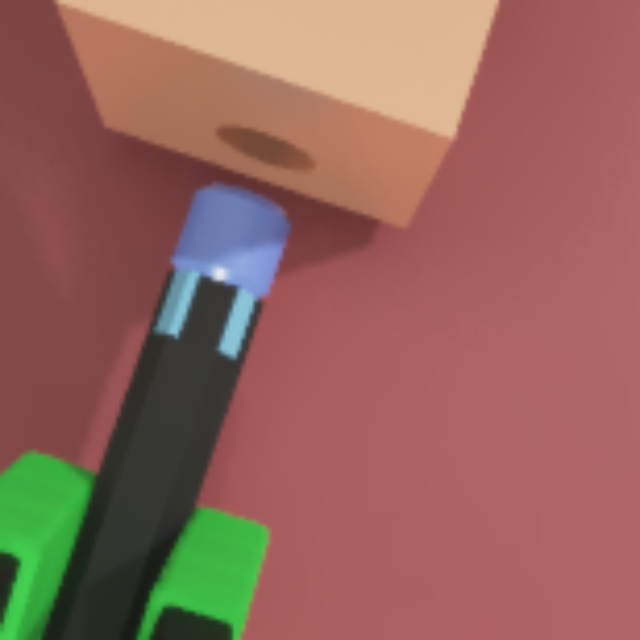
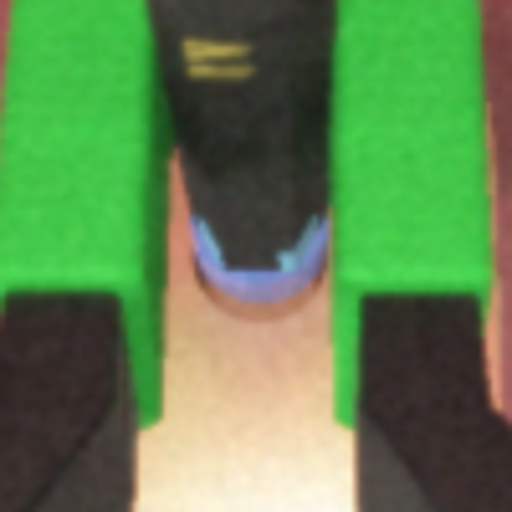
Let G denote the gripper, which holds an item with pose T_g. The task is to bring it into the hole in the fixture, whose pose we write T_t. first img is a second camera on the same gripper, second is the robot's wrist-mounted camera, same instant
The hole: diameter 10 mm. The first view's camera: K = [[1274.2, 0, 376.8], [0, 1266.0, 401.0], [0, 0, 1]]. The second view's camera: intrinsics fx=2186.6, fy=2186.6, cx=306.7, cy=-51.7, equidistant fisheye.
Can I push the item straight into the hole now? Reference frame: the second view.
Yes. It's lined up and straight, so guide it straight in.
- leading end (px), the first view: [246, 200]
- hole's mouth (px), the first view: [266, 149]
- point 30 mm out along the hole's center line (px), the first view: [163, 449]
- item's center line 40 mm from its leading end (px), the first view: [105, 608]
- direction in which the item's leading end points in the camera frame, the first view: [0.31, -0.94, 0.11]
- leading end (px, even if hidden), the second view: [261, 241]
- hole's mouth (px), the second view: [260, 256]
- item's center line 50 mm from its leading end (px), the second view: [242, 19]
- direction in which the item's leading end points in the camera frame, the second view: [0.00, 0.35, 0.94]
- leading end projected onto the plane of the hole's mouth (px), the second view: [262, 256]
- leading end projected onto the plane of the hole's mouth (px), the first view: [264, 148]

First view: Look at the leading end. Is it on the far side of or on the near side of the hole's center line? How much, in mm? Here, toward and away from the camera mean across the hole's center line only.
0.0 mm
